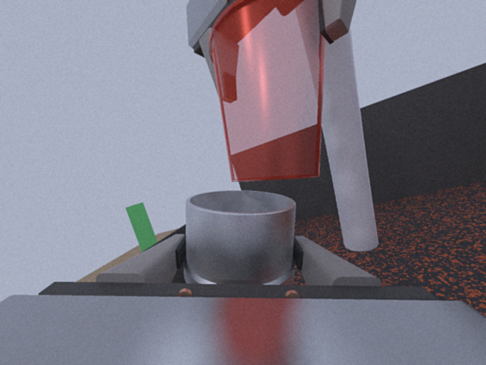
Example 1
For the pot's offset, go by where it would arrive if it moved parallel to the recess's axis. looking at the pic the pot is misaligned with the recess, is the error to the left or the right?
to the right
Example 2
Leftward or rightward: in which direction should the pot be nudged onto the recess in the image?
Leftward
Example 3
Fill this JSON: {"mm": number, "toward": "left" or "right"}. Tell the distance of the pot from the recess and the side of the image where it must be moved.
{"mm": 18, "toward": "left"}
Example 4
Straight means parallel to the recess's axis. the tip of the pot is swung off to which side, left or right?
right
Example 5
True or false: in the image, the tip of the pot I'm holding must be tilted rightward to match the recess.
False
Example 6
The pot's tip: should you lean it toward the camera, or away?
away
